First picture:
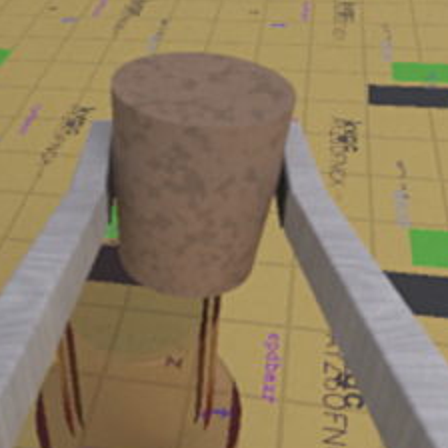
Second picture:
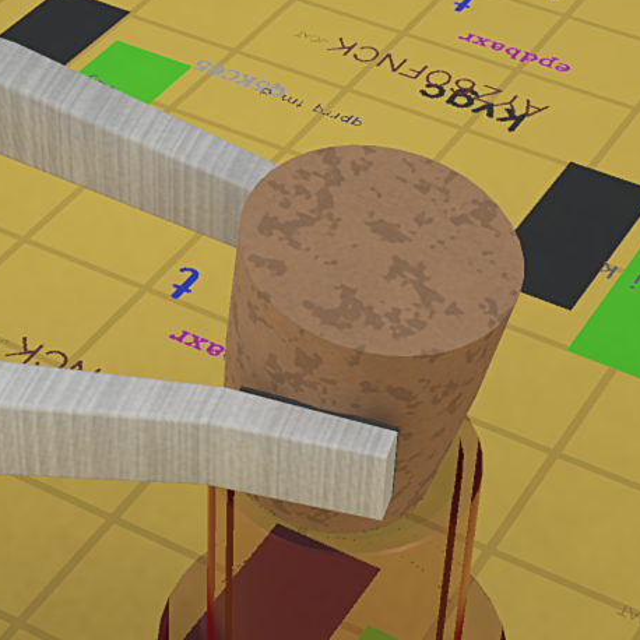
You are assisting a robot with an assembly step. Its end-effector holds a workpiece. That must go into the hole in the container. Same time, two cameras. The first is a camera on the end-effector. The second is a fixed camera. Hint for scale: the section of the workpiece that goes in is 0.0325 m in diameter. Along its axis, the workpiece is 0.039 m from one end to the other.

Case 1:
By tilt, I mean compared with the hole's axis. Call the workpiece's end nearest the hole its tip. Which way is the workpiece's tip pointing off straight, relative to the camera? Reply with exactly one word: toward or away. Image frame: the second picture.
away
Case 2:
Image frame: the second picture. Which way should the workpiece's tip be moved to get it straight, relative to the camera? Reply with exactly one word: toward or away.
toward
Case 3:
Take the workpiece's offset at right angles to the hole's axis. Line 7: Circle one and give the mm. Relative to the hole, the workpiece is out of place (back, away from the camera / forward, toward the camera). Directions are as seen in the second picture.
Forward, toward the camera, 10.8 mm
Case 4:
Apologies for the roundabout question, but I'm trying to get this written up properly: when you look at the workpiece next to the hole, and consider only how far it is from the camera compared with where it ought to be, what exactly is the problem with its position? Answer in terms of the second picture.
It's too close to the camera
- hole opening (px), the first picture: (135, 292)
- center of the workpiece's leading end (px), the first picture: (186, 253)
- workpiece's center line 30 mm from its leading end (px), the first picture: (199, 128)
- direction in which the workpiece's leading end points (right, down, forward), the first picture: [-0.06, 0.87, 0.49]
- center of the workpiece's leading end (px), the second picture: (328, 445)
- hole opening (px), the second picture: (345, 450)
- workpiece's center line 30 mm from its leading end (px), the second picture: (368, 295)
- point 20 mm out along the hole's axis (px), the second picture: (352, 347)
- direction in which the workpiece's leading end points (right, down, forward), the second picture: [-0.09, 0.69, 0.72]
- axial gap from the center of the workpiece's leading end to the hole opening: 12.1 mm
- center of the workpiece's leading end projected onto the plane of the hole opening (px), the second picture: (324, 506)
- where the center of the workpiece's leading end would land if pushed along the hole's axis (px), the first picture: (185, 292)
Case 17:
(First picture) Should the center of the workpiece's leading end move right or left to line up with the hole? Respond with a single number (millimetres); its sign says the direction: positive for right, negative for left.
-11.1
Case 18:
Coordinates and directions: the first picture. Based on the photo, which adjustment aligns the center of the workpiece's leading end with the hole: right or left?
left
